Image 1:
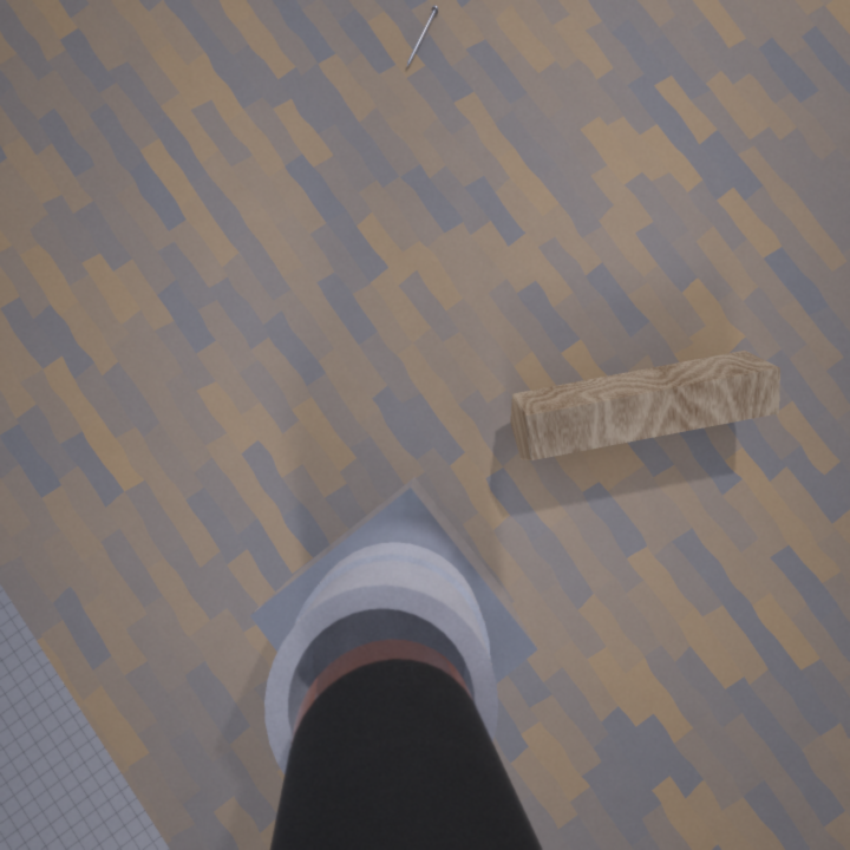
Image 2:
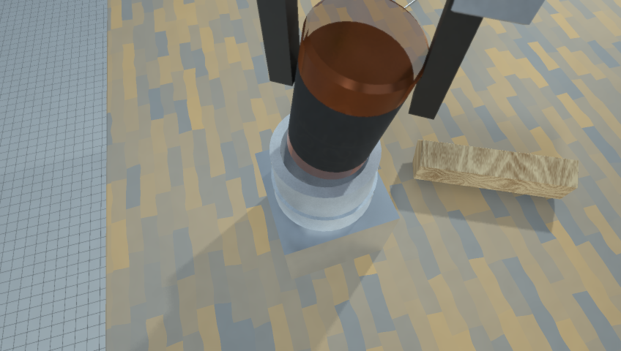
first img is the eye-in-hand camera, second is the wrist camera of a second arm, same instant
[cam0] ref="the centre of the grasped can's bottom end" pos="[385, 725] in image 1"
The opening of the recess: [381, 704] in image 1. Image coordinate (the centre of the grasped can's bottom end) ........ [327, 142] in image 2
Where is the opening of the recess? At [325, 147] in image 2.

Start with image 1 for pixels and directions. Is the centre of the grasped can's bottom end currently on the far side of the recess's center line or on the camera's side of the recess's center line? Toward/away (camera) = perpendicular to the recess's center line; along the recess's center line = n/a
Far side
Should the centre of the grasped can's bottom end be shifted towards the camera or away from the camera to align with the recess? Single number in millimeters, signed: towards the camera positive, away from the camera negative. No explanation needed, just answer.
0.8
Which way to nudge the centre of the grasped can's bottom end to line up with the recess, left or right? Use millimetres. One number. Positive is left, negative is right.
1.9
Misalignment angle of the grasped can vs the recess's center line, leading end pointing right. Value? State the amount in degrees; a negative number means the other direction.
-10
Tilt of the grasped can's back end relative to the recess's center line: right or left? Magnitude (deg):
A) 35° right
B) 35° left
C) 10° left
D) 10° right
D
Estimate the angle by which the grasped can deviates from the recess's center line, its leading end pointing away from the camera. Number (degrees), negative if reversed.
-1
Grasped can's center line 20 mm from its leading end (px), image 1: [394, 792]
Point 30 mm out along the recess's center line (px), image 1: [365, 796]
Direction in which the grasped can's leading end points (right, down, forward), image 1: [-0.17, 0.03, 0.98]
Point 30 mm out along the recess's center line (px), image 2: [326, 112]
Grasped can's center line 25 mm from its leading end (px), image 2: [337, 117]
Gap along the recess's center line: 6.7 mm
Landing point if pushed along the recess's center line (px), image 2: [327, 149]
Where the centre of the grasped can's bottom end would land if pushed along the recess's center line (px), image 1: [388, 709]
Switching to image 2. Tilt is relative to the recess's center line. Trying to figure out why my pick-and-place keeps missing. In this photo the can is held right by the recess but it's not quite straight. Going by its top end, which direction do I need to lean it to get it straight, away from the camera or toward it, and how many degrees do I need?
Away from the camera, 5°
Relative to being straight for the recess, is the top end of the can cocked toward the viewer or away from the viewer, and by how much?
Toward the viewer, 5°
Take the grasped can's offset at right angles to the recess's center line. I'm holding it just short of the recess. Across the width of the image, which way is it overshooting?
To the right.
